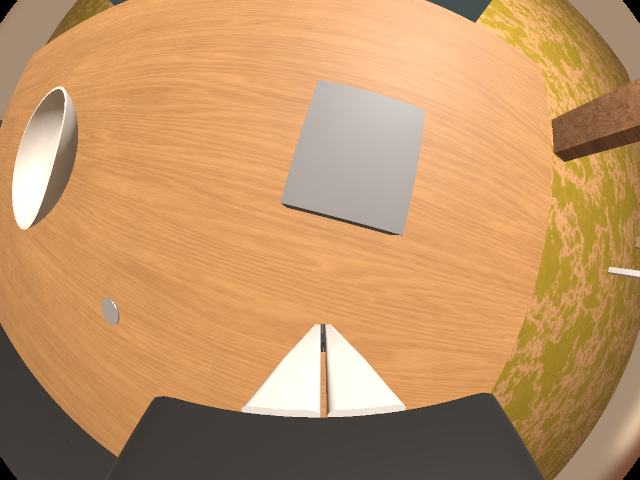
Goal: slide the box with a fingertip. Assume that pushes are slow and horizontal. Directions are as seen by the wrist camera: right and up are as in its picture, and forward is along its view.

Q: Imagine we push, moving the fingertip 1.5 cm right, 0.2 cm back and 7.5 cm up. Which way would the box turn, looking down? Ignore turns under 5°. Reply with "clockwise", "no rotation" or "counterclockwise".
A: no rotation
